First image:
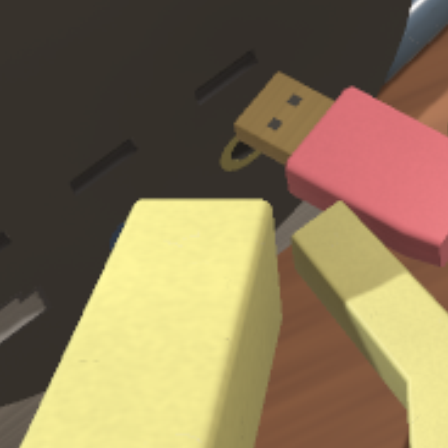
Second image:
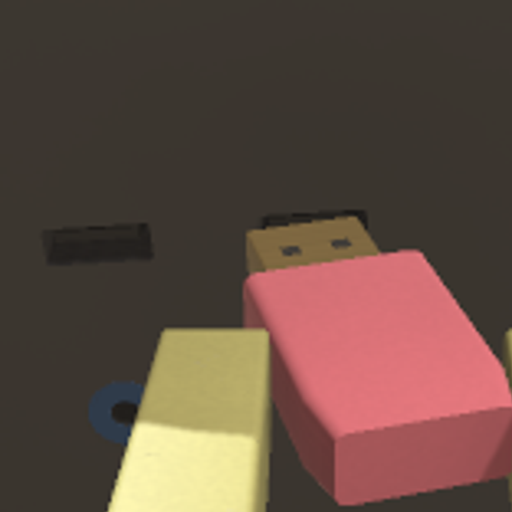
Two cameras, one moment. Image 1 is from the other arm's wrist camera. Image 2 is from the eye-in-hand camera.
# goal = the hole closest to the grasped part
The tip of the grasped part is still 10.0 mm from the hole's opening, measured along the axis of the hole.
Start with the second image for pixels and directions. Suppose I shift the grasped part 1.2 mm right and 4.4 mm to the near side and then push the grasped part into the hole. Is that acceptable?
Not yet. That move goes the wrong way. Swing the grasped part's rear end 16.3° left and 3.3° to the far side, pivoting on its tip. Turn it 4.2° counterclockwise, as seen from its rear end. Shift the grasped part 1.2 mm right and 4.4 mm to the far side. Then push it straight in.
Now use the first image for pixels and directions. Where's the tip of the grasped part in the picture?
x=257, y=104
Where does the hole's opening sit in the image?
x=226, y=76
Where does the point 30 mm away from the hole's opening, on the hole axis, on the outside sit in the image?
x=342, y=198
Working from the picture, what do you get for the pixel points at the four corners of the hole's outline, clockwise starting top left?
x=193, y=91, x=254, y=47, x=258, y=62, x=198, y=106
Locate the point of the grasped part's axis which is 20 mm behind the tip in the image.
x=360, y=160
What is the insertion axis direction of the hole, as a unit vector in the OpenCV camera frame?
[-0.67, -0.63, 0.39]
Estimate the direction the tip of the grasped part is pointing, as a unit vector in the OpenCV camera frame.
[-0.86, -0.43, 0.29]
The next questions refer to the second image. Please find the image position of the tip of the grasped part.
x=301, y=241
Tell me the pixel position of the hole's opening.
x=313, y=231
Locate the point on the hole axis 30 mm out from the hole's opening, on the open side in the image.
x=307, y=388
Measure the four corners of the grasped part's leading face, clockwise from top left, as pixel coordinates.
x=245, y=230, x=356, y=215, x=356, y=252, x=246, y=268
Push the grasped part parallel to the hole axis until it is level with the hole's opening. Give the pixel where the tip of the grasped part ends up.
x=303, y=196
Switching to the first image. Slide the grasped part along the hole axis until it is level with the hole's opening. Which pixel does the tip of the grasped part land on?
x=219, y=64
